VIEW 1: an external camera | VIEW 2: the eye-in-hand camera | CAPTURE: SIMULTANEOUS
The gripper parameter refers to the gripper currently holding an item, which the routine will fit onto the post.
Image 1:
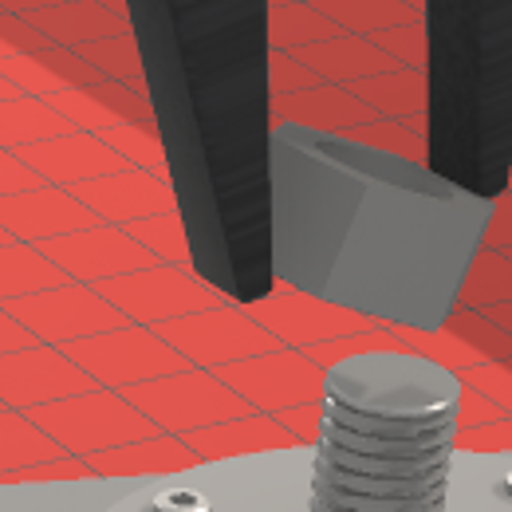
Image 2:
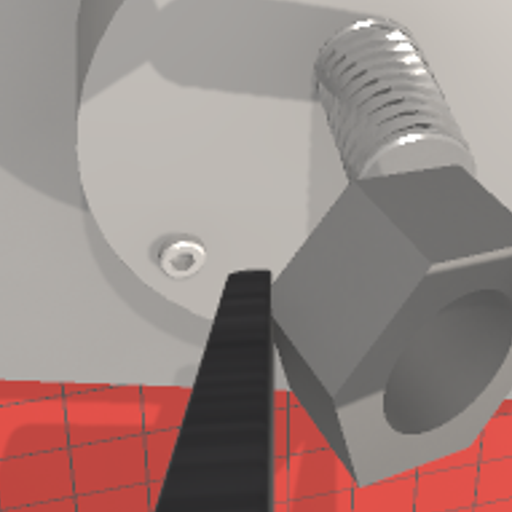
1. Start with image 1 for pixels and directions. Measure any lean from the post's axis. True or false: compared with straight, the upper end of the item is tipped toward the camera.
False

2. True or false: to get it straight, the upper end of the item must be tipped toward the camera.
True

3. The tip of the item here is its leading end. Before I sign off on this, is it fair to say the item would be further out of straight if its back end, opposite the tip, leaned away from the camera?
Yes

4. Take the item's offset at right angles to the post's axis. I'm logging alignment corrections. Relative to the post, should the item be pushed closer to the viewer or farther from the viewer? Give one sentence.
It should be pushed farther from the viewer.

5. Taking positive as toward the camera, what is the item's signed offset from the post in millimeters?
+4 mm

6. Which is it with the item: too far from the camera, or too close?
Too close to the camera, 4 mm.

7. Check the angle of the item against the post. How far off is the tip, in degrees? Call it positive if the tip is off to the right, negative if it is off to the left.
-15°

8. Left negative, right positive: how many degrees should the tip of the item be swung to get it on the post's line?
15°

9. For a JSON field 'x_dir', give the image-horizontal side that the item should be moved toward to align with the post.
right

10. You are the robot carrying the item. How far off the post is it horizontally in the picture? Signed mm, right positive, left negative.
-8 mm

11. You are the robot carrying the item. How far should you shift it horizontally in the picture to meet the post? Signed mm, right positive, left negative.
+8 mm
